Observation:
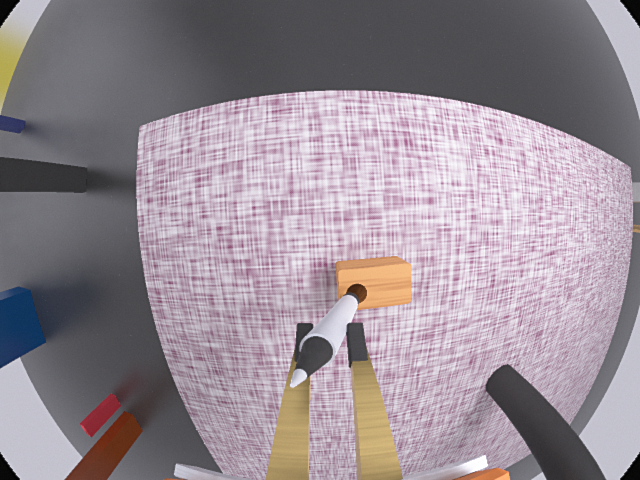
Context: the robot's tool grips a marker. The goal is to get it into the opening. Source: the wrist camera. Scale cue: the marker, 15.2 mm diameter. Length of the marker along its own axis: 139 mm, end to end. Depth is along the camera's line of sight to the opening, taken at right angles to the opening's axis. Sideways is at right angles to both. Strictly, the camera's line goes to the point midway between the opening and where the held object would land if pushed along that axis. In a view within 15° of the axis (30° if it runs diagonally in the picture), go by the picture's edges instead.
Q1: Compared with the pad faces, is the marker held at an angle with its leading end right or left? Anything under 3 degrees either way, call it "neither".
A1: right

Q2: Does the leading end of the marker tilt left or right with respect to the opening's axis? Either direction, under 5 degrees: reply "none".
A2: right

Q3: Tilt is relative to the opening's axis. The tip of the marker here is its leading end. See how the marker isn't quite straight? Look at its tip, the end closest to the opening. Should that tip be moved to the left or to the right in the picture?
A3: Left

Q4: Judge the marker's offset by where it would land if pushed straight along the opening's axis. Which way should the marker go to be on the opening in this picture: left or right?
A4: right

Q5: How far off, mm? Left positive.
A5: 7 mm

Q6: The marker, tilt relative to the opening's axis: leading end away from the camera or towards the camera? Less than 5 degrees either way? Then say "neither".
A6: away

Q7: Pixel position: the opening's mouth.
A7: (356, 293)

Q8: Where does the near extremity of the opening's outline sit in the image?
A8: (352, 284)

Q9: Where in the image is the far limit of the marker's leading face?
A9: (352, 308)

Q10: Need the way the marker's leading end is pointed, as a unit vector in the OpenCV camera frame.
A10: [0.24, 0.06, 0.97]

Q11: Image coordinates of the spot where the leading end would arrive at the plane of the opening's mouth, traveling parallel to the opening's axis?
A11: (349, 298)

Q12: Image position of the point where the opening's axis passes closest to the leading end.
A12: (357, 296)

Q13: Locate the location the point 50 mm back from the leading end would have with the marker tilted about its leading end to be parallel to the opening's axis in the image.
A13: (359, 328)
